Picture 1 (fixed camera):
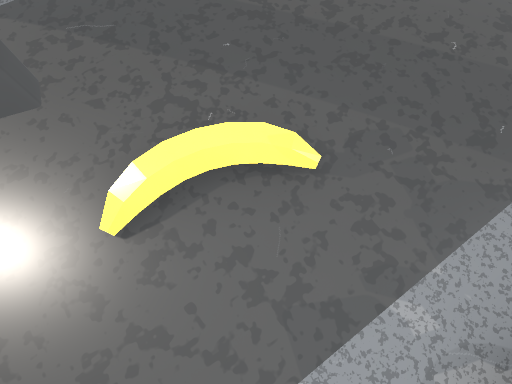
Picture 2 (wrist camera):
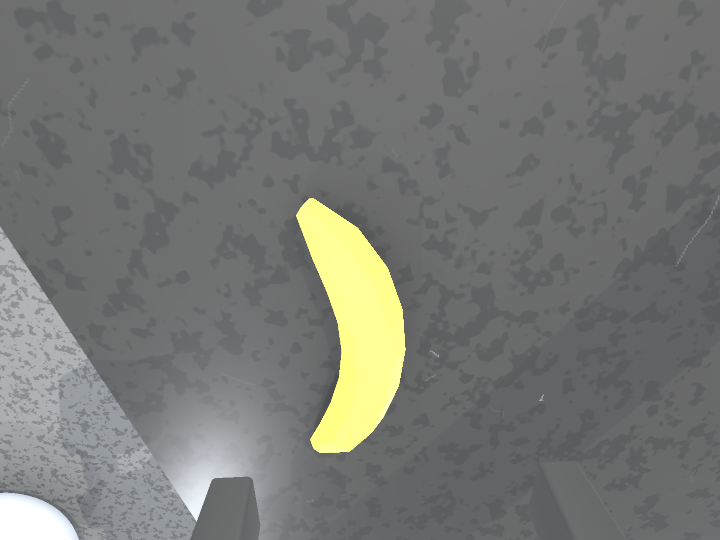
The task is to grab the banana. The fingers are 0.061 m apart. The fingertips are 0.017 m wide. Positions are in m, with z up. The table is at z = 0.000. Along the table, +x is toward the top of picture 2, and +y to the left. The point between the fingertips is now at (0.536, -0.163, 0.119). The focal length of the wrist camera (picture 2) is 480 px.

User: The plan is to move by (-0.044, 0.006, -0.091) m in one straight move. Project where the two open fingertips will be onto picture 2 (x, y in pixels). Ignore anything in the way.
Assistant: (282, 384) and (424, 379)

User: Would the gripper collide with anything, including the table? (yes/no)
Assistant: no
